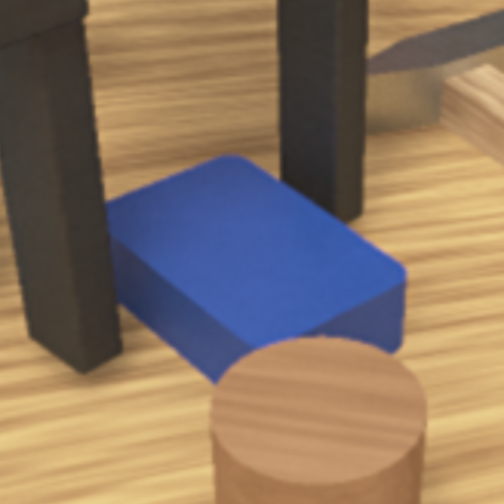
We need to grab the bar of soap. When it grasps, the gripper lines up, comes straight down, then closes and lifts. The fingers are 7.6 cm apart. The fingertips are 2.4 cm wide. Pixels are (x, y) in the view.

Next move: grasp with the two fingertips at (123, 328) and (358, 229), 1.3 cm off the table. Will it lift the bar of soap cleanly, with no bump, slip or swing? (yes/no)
yes
